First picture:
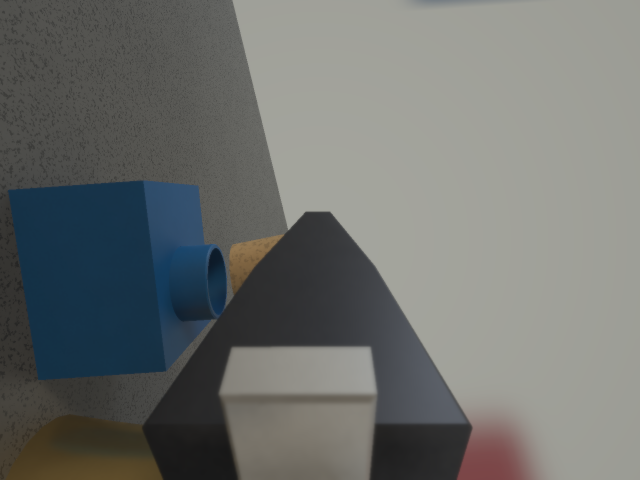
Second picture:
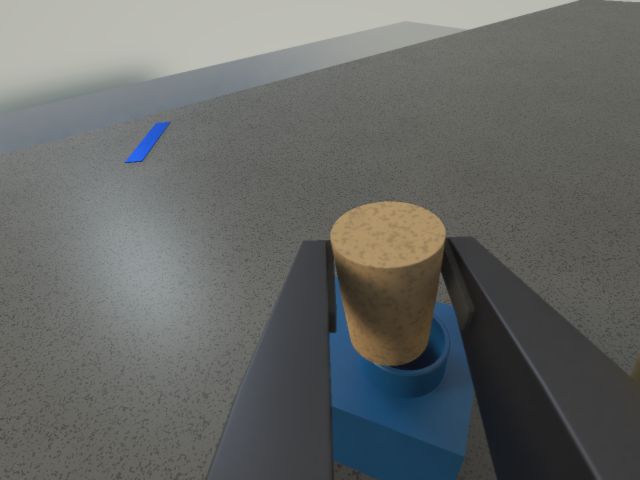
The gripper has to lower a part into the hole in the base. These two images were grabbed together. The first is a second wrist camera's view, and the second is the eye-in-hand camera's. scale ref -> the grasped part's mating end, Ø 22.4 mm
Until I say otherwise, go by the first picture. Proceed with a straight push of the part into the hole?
Not yet. Swing the part's tail end 3° down in the image, pivoting on its leading end. Move the part 1 mm down in the image and 7 mm away from the camera. Then push it straight in.
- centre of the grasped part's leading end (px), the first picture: [237, 275]
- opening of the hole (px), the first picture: [217, 281]
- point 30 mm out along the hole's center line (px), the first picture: [306, 275]
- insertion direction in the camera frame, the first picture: [-1.00, 0.07, 0.00]
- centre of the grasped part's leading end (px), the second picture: [388, 332]
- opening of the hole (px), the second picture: [404, 335]
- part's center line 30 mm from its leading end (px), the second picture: [386, 240]
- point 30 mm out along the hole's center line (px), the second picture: [412, 255]
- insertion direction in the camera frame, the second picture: [0.07, 0.78, 0.62]
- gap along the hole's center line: 9 mm
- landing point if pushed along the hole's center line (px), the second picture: [387, 352]
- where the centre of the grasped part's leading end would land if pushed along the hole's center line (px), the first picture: [211, 277]
